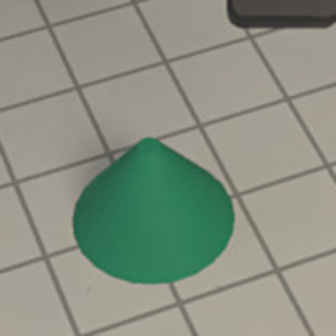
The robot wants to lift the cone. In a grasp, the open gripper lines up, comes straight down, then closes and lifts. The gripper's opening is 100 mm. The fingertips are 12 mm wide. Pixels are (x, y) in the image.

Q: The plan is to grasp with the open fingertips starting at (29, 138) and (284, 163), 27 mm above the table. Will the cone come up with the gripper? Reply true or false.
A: false
